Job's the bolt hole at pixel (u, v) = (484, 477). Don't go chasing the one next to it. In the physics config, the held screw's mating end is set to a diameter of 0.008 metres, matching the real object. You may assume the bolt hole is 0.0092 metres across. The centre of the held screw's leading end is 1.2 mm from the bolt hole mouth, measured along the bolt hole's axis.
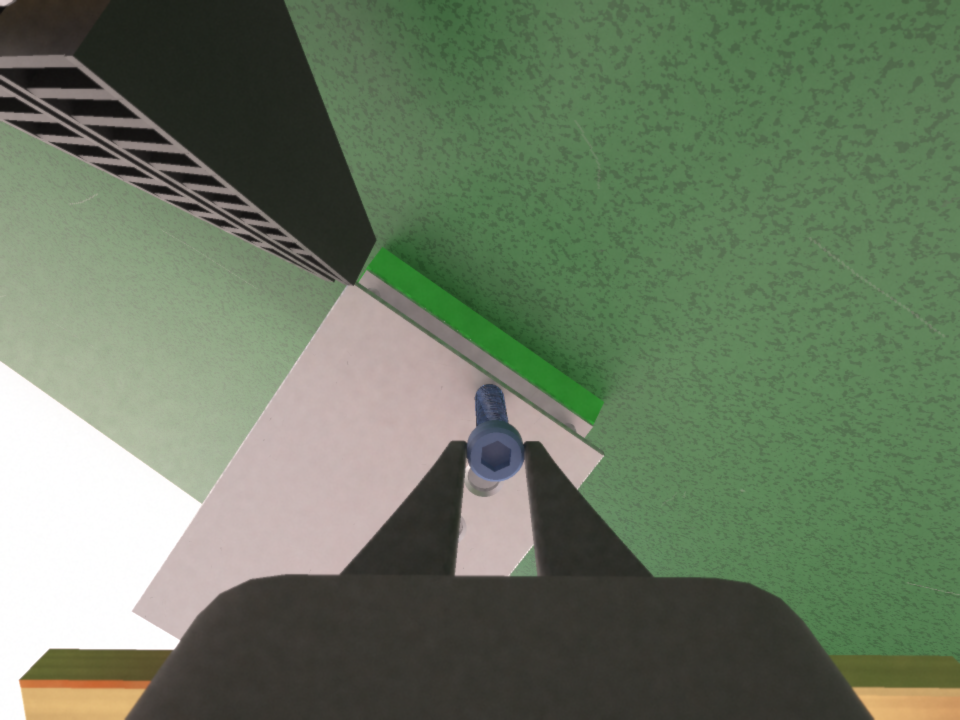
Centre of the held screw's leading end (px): [489, 397]
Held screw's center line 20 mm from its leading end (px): [492, 423]
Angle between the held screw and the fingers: 3 degrees
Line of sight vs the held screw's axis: 18 degrees
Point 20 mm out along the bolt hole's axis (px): [483, 508]
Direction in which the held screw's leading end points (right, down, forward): [-0.03, -0.26, 0.97]
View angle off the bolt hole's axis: 22 degrees
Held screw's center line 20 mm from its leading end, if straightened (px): [488, 420]
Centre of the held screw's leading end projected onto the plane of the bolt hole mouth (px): [489, 396]
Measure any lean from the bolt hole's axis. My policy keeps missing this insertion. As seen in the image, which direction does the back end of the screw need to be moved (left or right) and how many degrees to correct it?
Left, 2 degrees
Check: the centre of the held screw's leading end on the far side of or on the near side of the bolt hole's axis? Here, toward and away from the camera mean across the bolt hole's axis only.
Near side
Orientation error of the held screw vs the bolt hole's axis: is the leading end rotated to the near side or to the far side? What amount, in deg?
Near side, 2 degrees
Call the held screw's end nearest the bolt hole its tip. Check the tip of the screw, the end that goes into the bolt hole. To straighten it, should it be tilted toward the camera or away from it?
Away from it
